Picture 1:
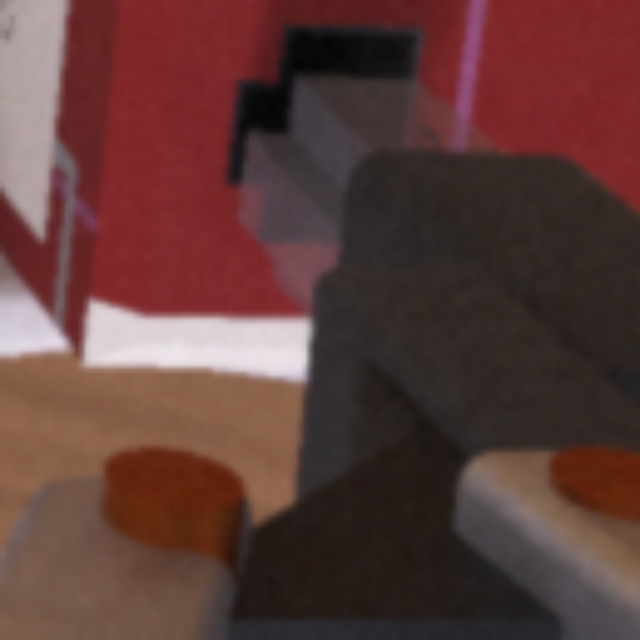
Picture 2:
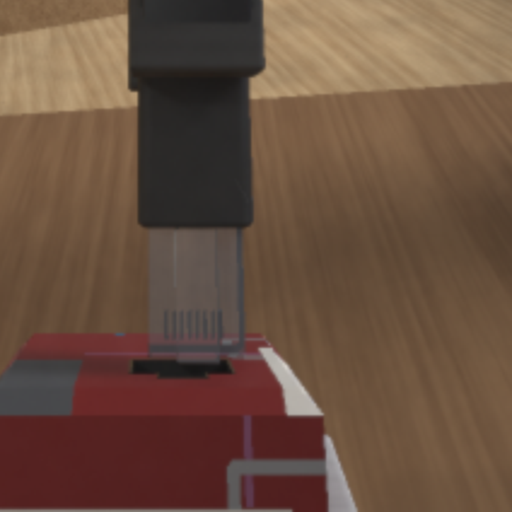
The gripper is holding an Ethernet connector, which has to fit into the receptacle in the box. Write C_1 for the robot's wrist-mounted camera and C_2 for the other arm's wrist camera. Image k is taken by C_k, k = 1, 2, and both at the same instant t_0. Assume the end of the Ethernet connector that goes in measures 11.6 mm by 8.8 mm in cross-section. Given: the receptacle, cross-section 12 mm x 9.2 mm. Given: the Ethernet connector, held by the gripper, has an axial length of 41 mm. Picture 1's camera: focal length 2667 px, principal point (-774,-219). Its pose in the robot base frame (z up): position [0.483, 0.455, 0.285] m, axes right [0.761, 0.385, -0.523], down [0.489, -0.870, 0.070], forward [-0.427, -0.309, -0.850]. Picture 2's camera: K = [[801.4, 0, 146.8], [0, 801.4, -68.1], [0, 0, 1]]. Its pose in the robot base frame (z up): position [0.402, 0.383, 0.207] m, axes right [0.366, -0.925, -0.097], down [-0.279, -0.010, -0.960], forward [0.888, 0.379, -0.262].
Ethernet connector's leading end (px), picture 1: (343,178)
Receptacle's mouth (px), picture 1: (340,135)
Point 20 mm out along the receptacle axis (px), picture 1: (510,278)
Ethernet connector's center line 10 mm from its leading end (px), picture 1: (412,247)
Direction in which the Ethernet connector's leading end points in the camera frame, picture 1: [0.06, -0.21, 0.98]
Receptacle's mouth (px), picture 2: (180,366)
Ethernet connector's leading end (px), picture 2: (195,351)
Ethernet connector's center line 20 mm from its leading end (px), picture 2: (193,181)
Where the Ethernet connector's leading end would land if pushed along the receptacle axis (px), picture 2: (195,367)
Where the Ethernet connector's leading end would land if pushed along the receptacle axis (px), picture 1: (330,166)

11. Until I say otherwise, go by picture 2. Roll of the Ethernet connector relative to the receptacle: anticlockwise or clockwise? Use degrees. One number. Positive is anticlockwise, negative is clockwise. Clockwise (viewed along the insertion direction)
0

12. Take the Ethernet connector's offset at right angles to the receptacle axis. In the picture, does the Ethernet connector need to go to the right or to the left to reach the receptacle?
It needs to go to the left.

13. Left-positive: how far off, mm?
-1.8 mm

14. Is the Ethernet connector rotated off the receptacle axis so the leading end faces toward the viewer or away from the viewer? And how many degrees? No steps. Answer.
3° away

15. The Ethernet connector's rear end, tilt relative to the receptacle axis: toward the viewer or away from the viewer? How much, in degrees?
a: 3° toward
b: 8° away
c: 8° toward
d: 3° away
a

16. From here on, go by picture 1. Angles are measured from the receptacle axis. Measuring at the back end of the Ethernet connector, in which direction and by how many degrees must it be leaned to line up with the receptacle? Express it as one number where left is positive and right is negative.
-3°

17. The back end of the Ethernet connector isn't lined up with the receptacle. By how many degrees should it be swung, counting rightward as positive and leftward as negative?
+3°
